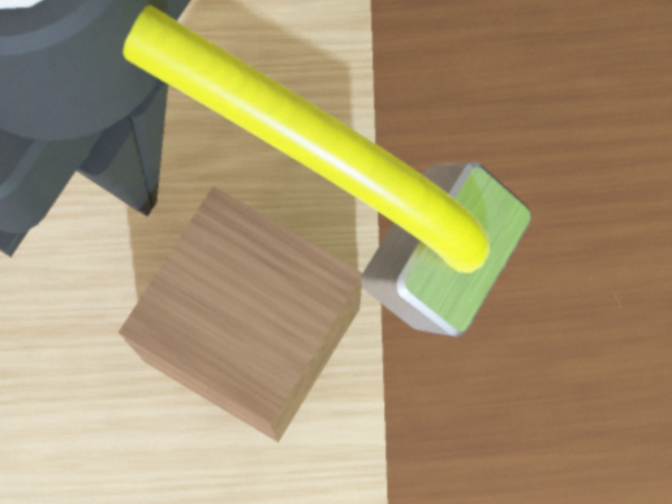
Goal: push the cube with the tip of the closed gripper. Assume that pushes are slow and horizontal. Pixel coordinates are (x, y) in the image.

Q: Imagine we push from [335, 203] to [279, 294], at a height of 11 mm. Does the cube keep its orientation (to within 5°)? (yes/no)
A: yes
